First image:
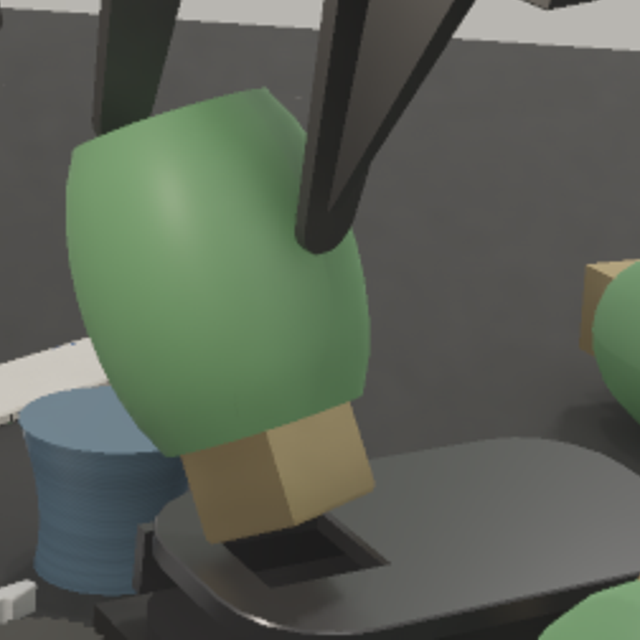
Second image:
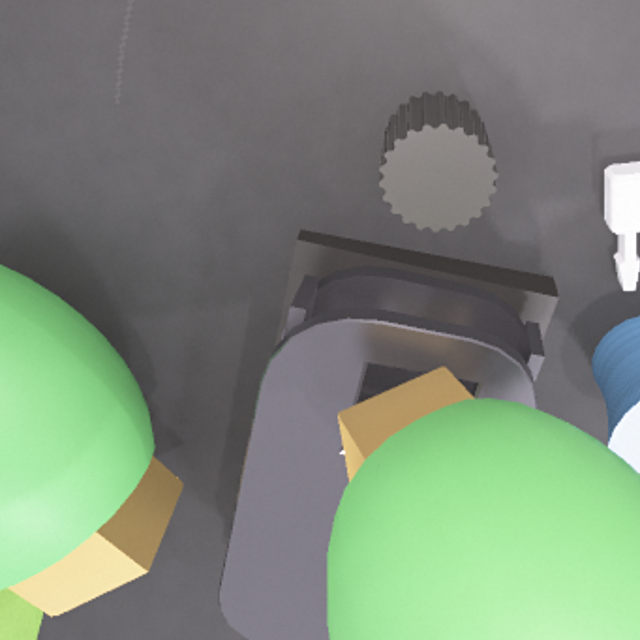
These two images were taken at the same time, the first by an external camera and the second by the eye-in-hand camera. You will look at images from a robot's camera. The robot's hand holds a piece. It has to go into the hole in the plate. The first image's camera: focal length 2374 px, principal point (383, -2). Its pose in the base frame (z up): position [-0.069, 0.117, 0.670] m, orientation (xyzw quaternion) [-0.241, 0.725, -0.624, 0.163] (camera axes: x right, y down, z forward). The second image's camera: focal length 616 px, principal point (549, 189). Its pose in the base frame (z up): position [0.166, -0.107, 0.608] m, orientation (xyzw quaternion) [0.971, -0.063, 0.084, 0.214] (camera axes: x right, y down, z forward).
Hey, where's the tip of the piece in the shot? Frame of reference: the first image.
(292, 517)
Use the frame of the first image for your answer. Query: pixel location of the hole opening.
(296, 544)
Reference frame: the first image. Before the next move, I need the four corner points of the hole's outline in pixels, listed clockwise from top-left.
(207, 527), (319, 507), (386, 563), (271, 585)
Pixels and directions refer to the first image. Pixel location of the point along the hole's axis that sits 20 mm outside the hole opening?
(307, 436)
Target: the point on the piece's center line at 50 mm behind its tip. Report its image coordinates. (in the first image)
(205, 234)
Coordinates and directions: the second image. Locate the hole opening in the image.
(410, 418)
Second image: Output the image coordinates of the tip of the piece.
(397, 430)
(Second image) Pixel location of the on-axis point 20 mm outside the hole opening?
(400, 501)
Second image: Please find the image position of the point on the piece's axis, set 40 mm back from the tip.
(514, 594)
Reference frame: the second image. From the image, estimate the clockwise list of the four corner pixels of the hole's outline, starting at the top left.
(367, 365), (478, 385), (450, 466), (344, 451)
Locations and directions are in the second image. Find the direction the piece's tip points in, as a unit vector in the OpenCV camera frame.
[-0.61, -0.31, 0.73]
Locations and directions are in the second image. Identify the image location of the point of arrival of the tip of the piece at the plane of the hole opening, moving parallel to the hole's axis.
(401, 405)
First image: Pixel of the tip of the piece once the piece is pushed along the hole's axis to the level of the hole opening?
(289, 554)
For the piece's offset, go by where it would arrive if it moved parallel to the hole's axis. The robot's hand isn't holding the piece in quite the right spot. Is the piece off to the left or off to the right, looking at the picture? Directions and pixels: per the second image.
It's off to the left.
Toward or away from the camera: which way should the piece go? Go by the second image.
Away from the camera
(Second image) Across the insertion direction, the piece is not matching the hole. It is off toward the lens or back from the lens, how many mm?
Toward the lens, 3.4 mm.
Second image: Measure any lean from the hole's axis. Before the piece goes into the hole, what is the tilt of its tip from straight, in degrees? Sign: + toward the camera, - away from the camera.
-7°
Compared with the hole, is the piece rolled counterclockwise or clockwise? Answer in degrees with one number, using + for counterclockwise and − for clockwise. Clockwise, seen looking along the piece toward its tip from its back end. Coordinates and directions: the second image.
19
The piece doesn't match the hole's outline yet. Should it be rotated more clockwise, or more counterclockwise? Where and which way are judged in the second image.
It should be rotated more clockwise.
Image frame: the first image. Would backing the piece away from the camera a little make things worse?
No
